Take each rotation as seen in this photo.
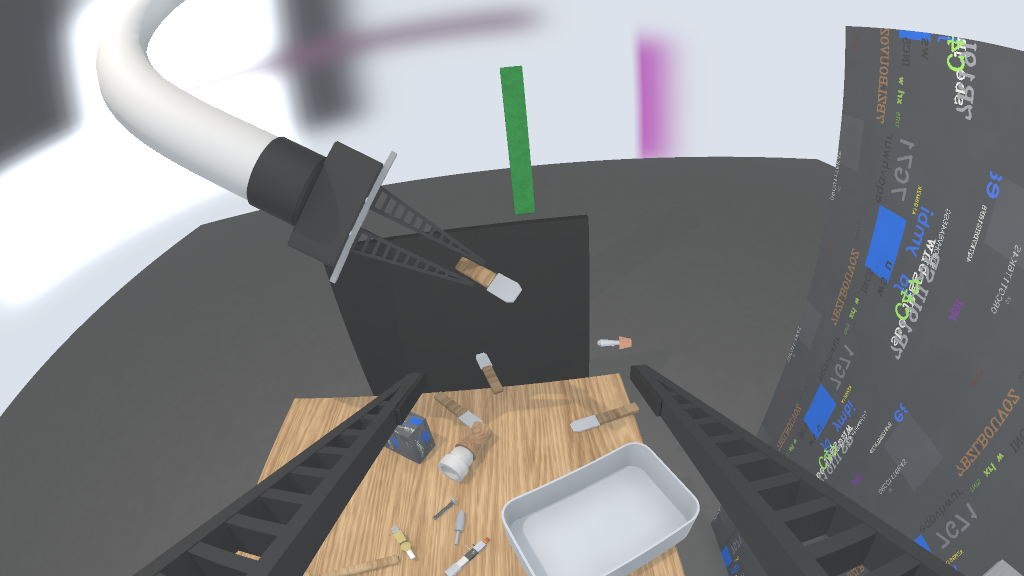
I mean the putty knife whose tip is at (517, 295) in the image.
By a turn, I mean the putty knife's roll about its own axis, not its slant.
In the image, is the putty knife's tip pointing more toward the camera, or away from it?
Toward

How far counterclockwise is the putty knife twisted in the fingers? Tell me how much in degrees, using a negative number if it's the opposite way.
-12
